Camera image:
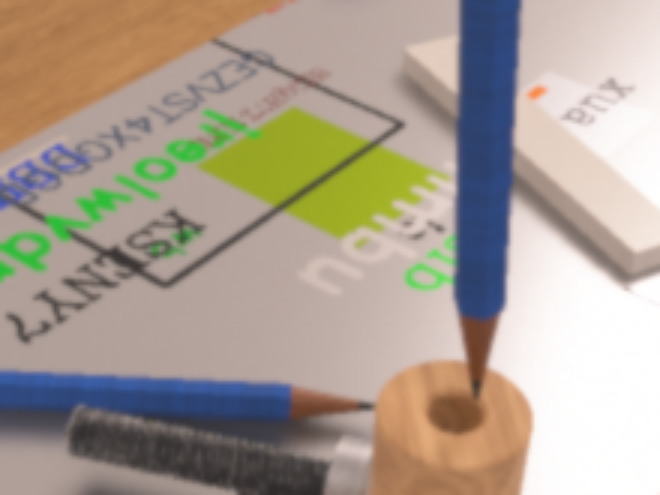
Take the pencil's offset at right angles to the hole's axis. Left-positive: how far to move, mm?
3 mm

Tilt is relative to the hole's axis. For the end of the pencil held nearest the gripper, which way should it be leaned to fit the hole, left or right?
right

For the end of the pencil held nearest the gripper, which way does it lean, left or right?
left

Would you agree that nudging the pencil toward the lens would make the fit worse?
No

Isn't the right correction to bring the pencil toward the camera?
Yes

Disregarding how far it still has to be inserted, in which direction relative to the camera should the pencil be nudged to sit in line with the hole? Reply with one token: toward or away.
toward
